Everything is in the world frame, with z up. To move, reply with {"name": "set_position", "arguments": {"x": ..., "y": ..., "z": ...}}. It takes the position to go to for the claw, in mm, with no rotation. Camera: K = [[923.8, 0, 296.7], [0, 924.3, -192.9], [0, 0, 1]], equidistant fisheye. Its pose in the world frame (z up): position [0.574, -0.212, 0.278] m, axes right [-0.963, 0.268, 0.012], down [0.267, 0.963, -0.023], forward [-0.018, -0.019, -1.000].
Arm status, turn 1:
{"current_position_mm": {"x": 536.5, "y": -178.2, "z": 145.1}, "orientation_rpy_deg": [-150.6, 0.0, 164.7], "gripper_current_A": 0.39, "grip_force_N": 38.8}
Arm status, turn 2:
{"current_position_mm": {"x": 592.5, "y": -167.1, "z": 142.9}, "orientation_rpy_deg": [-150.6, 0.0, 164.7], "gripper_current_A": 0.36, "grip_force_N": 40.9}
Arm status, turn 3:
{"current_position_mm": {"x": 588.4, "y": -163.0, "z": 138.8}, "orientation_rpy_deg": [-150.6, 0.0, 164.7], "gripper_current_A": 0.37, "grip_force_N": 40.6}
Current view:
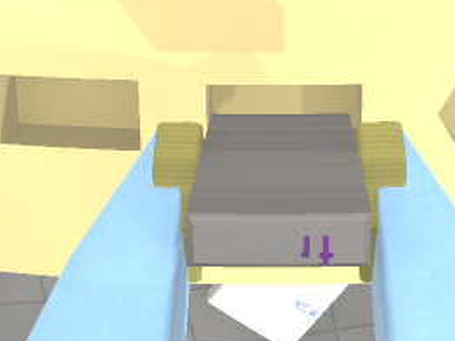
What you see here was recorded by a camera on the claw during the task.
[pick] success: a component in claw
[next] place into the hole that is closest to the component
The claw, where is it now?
{"x": 588.4, "y": -163.0, "z": 138.8}
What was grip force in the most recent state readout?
40.6 N
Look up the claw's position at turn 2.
{"x": 592.5, "y": -167.1, "z": 142.9}
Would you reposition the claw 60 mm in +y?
{"name": "set_position", "arguments": {"x": 588.4, "y": -103.0, "z": 138.8}}
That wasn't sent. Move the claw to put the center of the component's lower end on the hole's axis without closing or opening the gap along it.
{"name": "set_position", "arguments": {"x": 588.0, "y": -162.2, "z": 138.8}}
